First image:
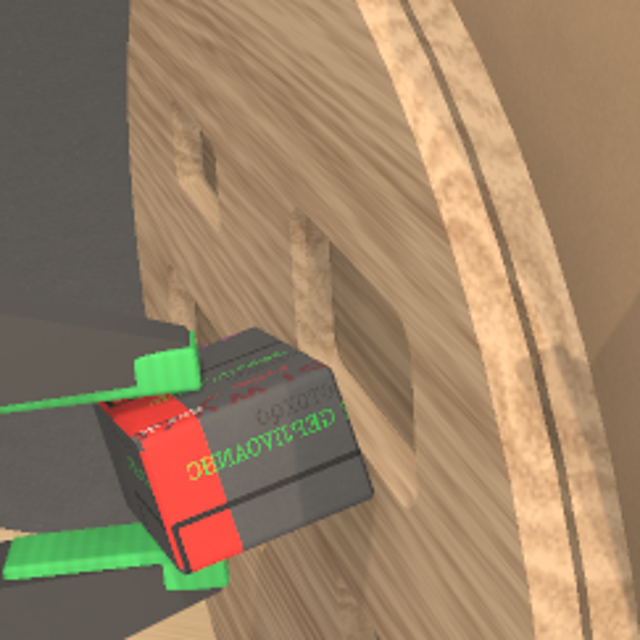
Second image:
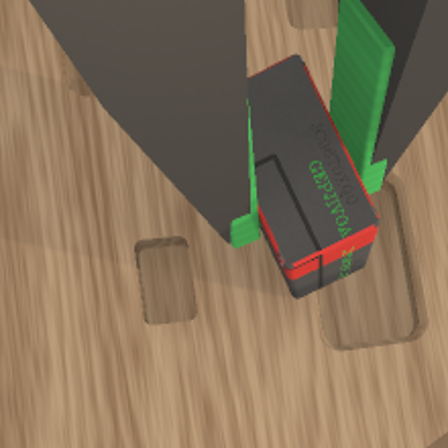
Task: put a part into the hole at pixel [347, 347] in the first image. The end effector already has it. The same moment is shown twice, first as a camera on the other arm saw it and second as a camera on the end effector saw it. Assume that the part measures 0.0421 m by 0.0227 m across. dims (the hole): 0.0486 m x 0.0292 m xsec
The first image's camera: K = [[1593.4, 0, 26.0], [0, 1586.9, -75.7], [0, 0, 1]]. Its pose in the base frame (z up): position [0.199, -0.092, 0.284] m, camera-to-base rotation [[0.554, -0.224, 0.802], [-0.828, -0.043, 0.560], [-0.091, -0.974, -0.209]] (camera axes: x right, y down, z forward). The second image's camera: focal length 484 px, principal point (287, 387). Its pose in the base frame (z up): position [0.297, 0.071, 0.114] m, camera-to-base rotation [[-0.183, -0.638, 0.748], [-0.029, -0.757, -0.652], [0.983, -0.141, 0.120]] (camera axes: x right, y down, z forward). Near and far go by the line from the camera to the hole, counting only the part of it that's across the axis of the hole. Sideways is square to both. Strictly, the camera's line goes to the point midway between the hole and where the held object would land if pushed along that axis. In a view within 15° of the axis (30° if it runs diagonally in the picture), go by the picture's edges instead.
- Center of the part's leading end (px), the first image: (312, 404)
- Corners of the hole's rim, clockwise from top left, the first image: (292, 210), (404, 330), (412, 507), (301, 361)
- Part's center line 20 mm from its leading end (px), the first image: (207, 447)
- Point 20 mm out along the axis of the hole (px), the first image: (230, 367)
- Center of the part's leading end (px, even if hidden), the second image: (299, 217)
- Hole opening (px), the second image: (362, 257)
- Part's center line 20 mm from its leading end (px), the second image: (295, 187)
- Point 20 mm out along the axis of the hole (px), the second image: (382, 228)
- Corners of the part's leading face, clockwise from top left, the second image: (236, 171), (303, 137), (364, 265), (295, 298)
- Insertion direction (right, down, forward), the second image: [-0.11, 0.10, 0.99]
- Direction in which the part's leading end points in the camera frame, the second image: [0.07, 0.02, 1.00]
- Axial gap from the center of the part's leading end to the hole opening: 2.2 mm
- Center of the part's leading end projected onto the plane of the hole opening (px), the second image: (298, 221)
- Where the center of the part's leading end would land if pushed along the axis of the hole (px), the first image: (324, 402)

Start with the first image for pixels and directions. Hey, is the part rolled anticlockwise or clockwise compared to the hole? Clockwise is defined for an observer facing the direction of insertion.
Anticlockwise

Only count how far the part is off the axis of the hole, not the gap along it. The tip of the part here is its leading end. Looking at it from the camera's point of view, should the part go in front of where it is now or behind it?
front

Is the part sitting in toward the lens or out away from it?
out

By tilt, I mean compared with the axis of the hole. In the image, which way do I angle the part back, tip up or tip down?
Tip down

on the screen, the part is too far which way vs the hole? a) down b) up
a

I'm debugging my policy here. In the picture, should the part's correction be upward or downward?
Upward

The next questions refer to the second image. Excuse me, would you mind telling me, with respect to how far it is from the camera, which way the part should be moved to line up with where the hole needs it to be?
Nearer the camera

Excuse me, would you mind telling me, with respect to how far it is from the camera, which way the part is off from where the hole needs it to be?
Too far from the camera
